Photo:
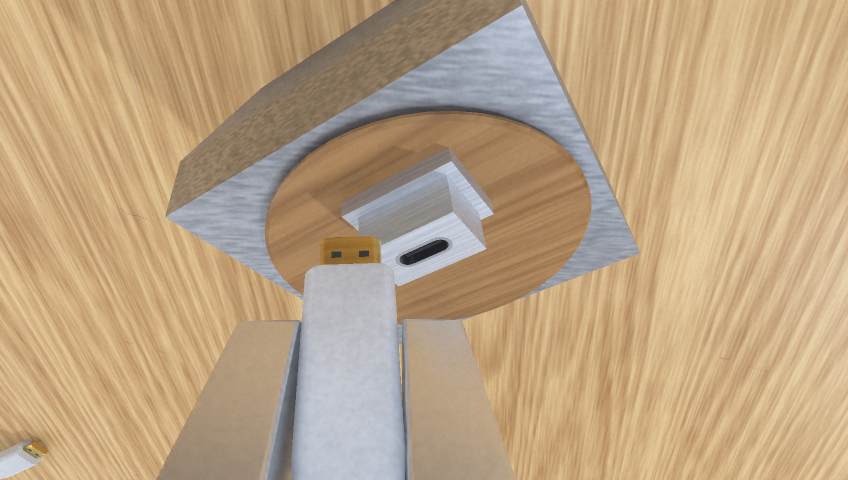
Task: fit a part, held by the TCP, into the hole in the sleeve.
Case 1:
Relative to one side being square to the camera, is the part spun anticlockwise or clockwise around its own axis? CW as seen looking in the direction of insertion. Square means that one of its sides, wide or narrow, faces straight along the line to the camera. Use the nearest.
Anticlockwise

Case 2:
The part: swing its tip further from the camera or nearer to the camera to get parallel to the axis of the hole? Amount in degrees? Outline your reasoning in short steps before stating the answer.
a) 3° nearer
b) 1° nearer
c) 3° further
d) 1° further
If it were straight, the part would be seen about 52° from end-on
It's seen about 49° from end-on
Its rear end leans 52 - 49 = 3° nearer to the camera, so its tip points further from the camera
=> a

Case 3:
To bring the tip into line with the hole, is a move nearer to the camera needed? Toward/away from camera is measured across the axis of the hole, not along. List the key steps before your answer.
Tip at [350, 241], hole at [423, 252]
Gap along the axis ≈ 5.2 mm
Pushed straight in, it lands at [350, 213]
Its miss has a component of 44.1 px nearer to the camera
Scale that way ≈ 4.07 px/mm
Offset = 44.1 / 4.07 = 10.8 mm
=> No

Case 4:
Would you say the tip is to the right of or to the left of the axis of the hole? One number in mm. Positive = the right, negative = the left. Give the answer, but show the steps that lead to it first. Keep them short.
Tip at [350, 241], hole at [423, 252]
Gap along the axis ≈ 5.2 mm
Pushed straight in, it lands at [350, 213]
Its miss has a component of 70.0 px to the left
Scale that way ≈ 6.49 px/mm
Offset = 70.0 / 6.49 = 10.8 mm
=> -10.8

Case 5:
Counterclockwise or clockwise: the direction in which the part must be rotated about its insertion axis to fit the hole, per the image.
counterclockwise

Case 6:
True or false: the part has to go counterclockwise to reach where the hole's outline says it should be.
True.

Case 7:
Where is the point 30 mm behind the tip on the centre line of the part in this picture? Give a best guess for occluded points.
[350, 462]

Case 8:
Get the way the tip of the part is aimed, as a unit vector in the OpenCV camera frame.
[-0.09, -0.75, 0.65]

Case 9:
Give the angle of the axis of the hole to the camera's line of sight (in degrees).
53°
